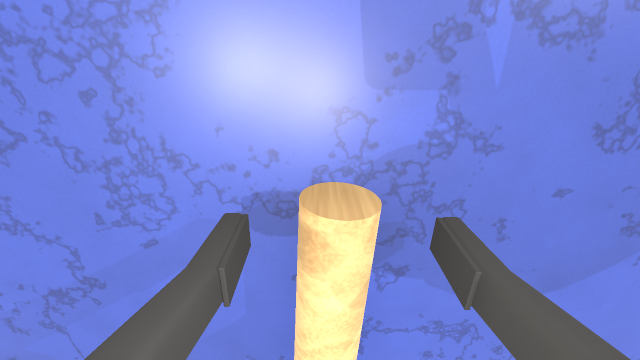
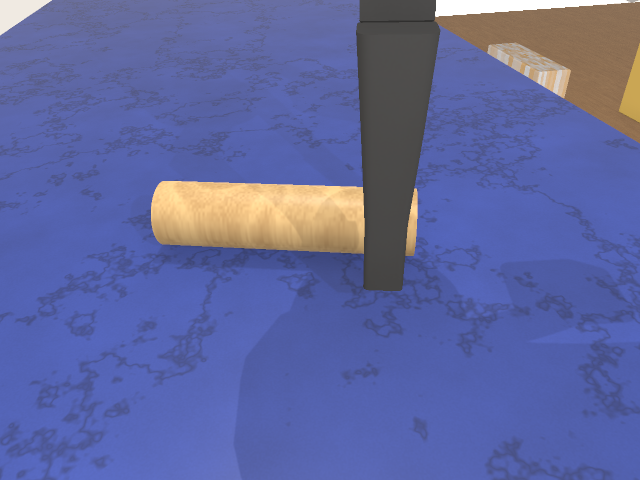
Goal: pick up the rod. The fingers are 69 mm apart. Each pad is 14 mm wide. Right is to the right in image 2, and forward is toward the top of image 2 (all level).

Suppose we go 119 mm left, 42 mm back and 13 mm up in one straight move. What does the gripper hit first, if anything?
The rod
